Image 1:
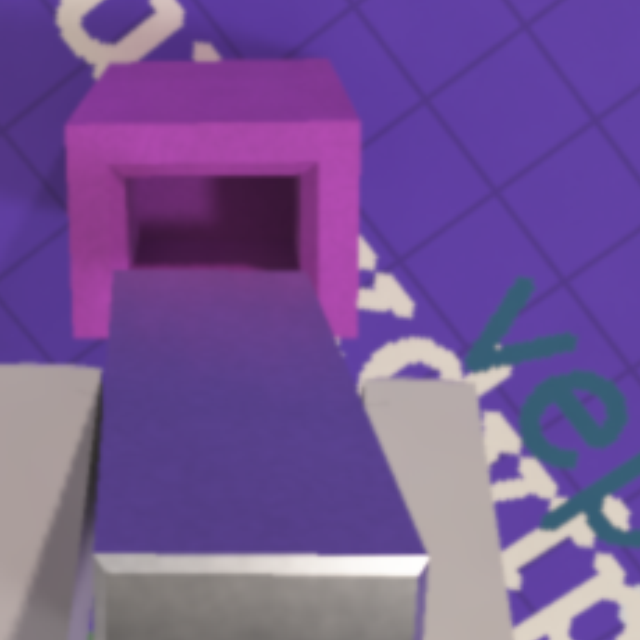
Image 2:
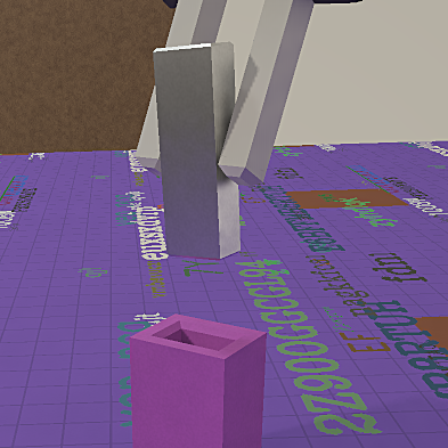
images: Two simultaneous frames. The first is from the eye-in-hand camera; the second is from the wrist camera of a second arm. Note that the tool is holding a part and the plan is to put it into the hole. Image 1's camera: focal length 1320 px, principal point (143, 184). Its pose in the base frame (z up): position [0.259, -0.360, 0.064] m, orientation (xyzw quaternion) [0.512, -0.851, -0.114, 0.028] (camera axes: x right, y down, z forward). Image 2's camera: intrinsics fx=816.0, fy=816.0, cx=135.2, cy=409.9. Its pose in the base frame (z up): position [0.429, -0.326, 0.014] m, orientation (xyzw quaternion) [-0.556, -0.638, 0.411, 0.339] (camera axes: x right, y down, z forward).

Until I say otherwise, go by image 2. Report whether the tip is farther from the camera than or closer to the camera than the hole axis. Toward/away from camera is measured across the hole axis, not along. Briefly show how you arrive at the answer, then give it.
Image 2: tip at (203, 254), hole at (198, 334)
Image 1: tip at (208, 322), hole at (213, 232)
Let g be the gap along the axis, d the offset away from image 2's camera, and s the offset to the right in image 2
s ≈ 1.2 mm
In image 2 it looks 19.9 mm out along the axis: 0.94 g + 0.35 d = 19.9
In image 1 it looks 7.4 mm out along the axis: 0.26 g + 0.78 d + 0.57 s = 7.4
Solving: g = 20.5 mm, d = 1.8 mm
Answer: Farther
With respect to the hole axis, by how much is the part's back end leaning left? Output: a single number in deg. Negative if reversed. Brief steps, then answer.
Tip at (203, 254)
30 mm back along its center line: (197, 128)
If it were straight, that would be at (205, 128)
The difference has a component of 7.9 px left
At about 4.28 px/mm, that's 7.9 / 4.28 = 1.8 mm
Its back end leans asin(1.8 / 30) = 3° that way, so its tip points right
Answer: 3
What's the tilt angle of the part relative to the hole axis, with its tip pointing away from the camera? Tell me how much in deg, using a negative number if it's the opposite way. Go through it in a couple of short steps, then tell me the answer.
If it were straight, the part would be seen about 75° from end-on
It's seen about 77° from end-on
Its back end leans 77 - 75 = 2° farther from the camera, so its tip points closer to the camera
Answer: -2
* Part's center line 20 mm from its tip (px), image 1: (222, 417)
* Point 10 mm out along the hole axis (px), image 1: (210, 261)
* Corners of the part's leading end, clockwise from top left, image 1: (120, 274), (297, 276), (294, 369), (119, 367)
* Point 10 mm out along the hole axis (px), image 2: (198, 297)
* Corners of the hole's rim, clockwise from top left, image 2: (158, 334), (181, 323), (237, 334), (216, 347)
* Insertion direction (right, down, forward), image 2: [0.02, 0.90, 0.43]
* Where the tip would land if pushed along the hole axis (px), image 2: (202, 332)
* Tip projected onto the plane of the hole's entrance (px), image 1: (212, 253)
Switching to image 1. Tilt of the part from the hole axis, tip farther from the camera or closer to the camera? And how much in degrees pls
0°
